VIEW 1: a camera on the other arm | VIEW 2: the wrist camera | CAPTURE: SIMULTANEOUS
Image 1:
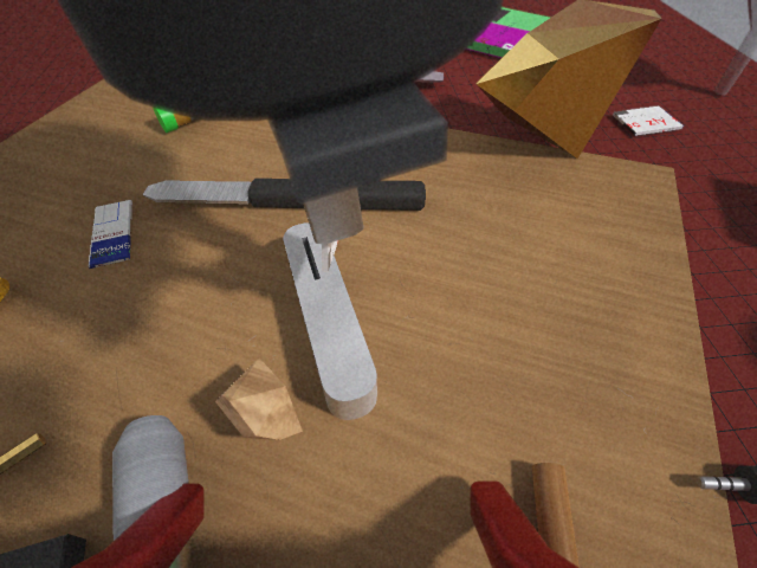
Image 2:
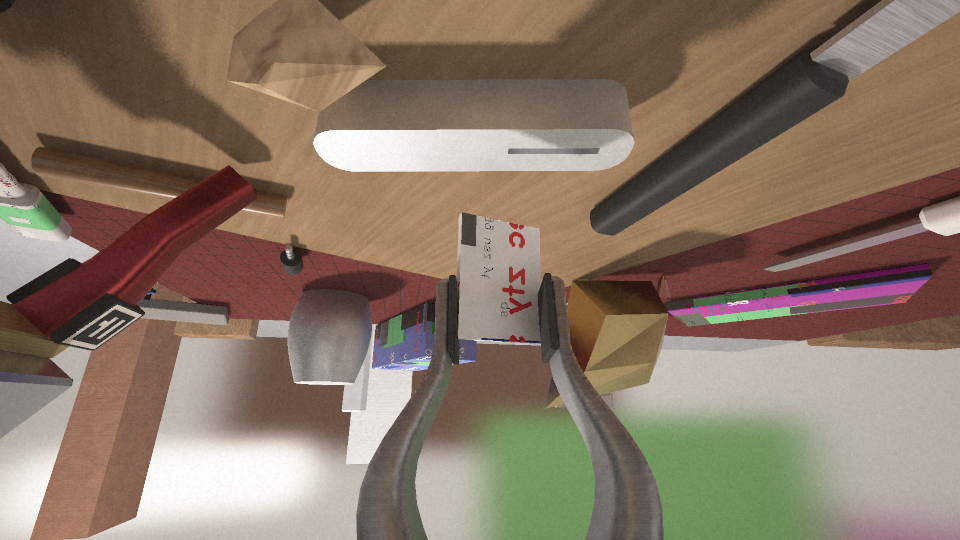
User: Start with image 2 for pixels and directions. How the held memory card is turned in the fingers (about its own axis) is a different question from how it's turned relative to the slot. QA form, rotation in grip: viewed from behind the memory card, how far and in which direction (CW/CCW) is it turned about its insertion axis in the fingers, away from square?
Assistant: 28° CW
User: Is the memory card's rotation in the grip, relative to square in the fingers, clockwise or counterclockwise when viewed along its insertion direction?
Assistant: Clockwise
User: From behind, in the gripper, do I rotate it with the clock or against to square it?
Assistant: against
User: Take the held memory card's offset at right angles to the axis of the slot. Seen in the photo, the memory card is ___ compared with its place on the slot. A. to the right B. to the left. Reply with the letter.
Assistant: B
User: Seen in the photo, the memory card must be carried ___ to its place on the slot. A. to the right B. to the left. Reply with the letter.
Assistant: A
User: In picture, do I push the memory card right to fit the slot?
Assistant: Yes
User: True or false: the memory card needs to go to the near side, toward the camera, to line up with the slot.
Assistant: True
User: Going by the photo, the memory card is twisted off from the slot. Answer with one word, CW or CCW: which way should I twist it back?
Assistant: CCW
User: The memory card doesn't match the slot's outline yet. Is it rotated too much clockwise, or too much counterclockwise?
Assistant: It's rotated too much clockwise.
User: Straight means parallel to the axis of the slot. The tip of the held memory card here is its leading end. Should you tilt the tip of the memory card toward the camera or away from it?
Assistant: away
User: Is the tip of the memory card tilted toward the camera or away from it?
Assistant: toward
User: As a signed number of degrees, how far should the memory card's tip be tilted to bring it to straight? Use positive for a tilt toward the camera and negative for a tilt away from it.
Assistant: -5°
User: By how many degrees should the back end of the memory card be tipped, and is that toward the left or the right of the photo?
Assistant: 2°, toward the right.
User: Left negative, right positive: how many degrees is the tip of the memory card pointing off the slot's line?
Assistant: 2°
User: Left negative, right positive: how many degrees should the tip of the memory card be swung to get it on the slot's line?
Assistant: -2°
